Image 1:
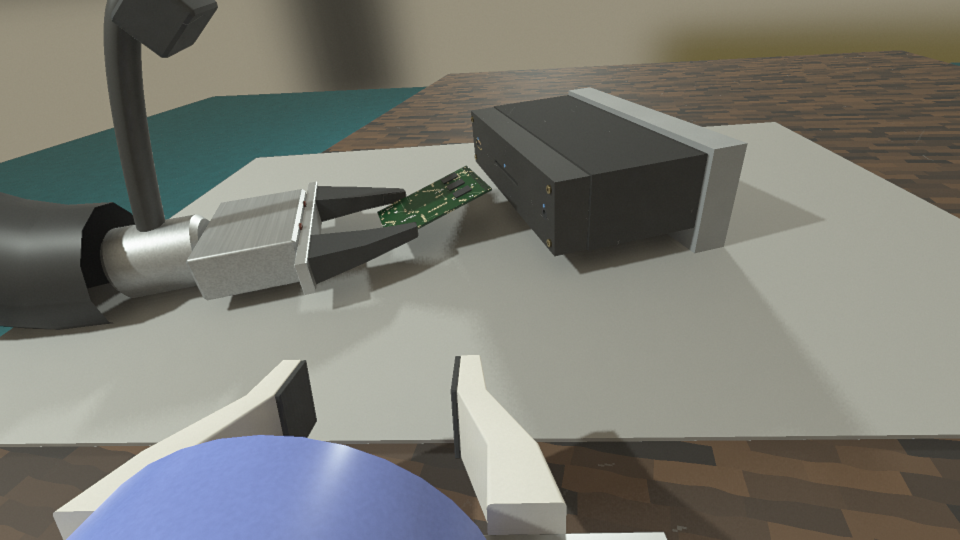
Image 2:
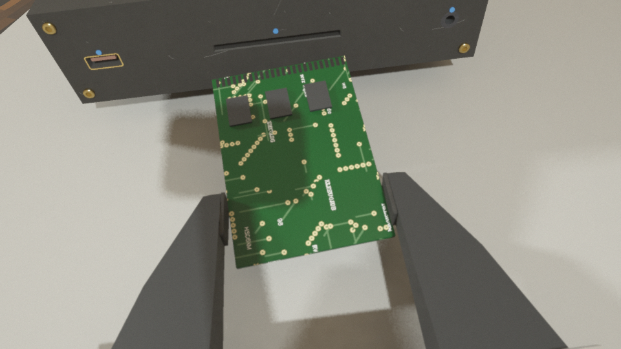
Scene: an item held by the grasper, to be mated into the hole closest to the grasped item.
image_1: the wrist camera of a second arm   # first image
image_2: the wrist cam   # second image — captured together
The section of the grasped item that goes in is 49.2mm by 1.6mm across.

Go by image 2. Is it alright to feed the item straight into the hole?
Not yet. Tilt the item's tail end 6° left and 16° to the near side, pivoting on its leading end. Then push it straight in.
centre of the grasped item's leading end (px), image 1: (478, 176)
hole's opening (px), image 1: (505, 172)
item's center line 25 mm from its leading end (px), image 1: (444, 194)
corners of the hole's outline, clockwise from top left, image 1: (494, 159), (517, 183), (517, 186), (494, 162)
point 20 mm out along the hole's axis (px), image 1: (475, 177)
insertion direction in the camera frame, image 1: [0.96, -0.21, 0.17]
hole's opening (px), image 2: (277, 40)
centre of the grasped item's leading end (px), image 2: (278, 68)
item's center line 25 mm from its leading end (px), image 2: (290, 127)
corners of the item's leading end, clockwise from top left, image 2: (213, 79), (343, 55), (342, 58), (214, 81)
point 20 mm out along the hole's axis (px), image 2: (279, 71)
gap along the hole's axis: 18.0 mm
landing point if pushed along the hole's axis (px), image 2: (276, 40)
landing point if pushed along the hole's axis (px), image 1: (505, 172)
